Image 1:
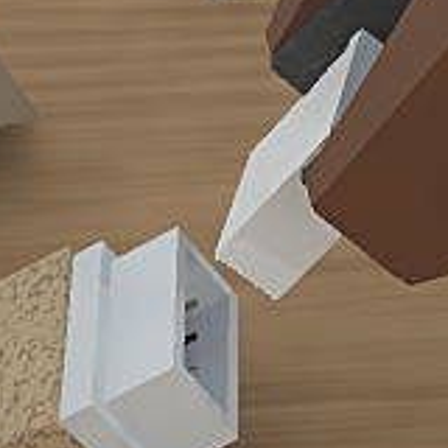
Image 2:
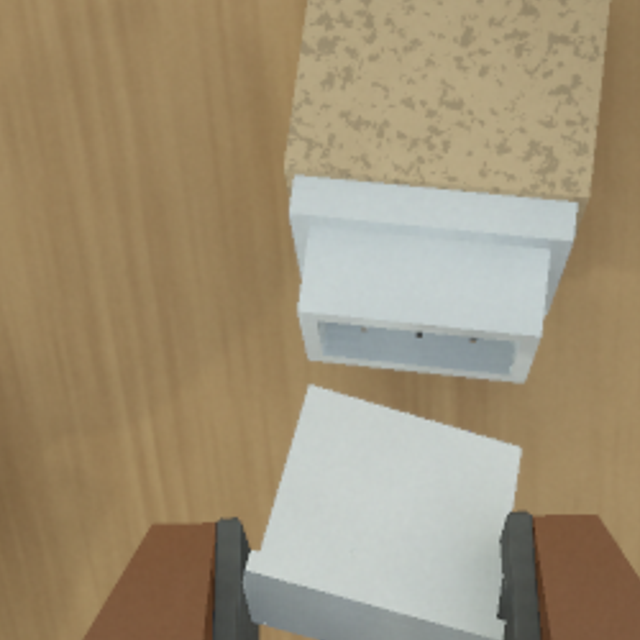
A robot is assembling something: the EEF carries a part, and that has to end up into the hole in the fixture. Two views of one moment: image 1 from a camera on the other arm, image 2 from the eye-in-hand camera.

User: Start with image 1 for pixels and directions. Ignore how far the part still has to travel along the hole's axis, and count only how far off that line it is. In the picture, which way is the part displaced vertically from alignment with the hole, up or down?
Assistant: Up
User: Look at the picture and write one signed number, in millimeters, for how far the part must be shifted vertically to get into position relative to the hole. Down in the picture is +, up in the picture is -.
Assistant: +7.6 mm
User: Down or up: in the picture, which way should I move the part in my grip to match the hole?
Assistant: down
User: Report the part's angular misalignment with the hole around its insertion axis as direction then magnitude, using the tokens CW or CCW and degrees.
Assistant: CW 10.4
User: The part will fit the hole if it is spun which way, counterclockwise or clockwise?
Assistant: counterclockwise
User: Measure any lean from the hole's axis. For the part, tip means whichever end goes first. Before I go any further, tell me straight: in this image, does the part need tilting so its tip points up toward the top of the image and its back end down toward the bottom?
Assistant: Yes
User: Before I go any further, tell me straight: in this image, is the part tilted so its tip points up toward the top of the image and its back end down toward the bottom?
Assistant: No
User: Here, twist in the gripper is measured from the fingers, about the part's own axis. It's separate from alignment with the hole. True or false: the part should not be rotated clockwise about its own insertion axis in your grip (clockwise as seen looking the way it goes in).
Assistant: True
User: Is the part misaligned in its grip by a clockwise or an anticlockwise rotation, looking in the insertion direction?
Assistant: Clockwise
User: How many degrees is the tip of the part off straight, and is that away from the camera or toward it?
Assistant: 15.4°, away from the camera
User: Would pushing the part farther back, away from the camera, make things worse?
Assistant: No
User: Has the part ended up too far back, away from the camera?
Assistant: No
